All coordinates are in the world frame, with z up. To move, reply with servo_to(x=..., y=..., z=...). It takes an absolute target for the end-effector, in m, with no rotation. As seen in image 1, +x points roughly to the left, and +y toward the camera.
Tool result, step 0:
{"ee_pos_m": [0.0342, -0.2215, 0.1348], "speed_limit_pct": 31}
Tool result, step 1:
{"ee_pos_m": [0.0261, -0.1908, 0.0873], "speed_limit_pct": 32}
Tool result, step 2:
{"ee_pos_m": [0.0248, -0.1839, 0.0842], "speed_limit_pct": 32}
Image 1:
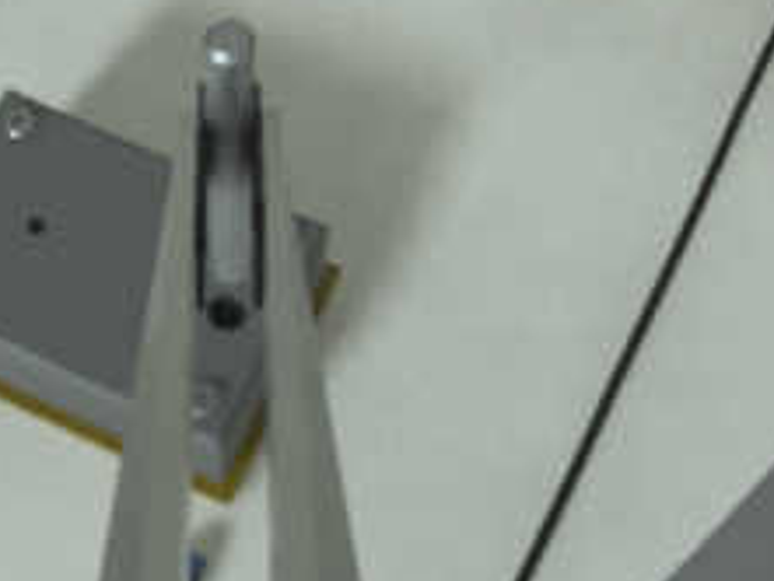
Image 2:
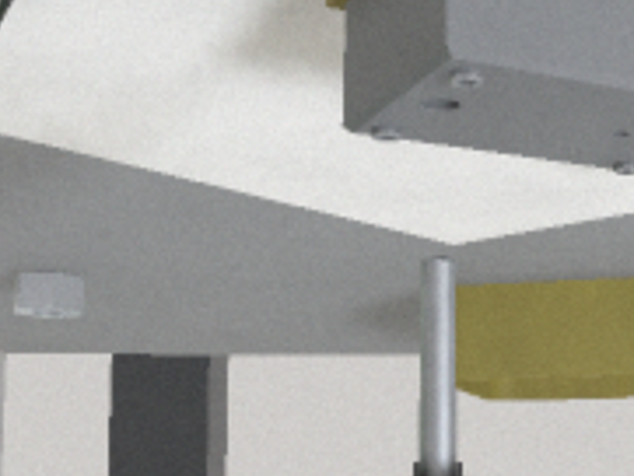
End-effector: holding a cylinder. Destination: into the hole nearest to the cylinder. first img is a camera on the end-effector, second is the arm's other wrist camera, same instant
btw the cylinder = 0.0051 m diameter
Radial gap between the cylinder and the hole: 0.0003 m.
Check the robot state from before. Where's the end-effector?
[0.0248, -0.1839, 0.0842]

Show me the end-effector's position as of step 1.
[0.0261, -0.1908, 0.0873]

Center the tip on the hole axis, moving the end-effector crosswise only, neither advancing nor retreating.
servo_to(x=0.0251, y=-0.1857, z=0.0842)
